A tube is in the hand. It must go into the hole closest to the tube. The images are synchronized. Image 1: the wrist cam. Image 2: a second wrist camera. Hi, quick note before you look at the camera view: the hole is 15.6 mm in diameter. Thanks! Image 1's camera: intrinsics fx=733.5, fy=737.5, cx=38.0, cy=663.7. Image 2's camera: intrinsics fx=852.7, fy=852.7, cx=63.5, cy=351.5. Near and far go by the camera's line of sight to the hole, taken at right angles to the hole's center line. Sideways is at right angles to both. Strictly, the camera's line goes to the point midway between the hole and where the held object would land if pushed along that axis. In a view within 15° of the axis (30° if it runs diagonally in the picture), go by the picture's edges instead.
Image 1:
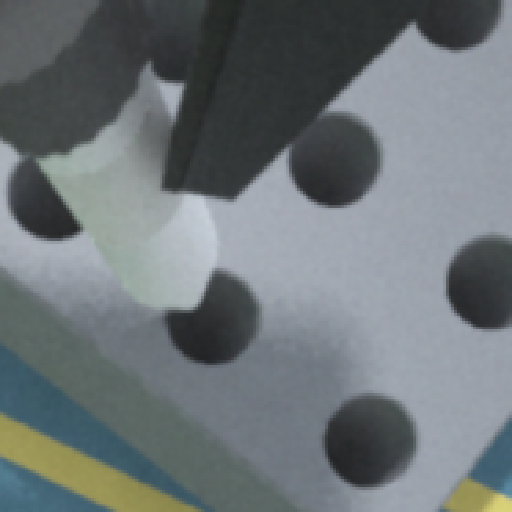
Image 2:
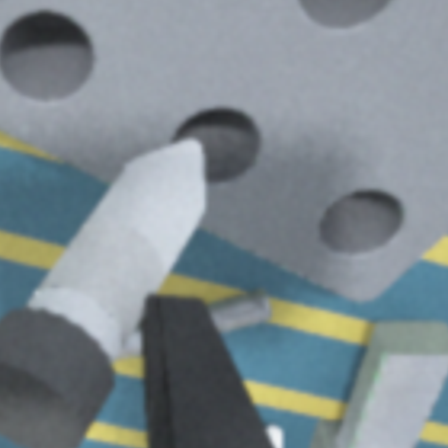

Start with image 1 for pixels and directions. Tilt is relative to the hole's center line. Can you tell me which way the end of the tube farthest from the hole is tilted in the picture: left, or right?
Left
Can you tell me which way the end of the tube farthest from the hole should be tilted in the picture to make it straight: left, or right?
Right
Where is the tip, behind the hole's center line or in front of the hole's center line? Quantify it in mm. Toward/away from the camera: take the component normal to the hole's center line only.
behind, 0.1 mm
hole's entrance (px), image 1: (212, 317)
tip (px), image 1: (190, 298)
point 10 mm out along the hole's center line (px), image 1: (228, 286)
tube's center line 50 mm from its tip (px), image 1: (71, 76)
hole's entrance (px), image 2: (215, 148)
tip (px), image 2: (192, 148)
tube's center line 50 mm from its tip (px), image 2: (61, 347)
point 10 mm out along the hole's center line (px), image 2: (221, 182)
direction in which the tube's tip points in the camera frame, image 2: [0.45, -0.69, 0.57]
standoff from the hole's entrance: 2.1 mm
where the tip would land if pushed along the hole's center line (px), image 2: (191, 141)
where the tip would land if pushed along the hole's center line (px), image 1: (187, 304)
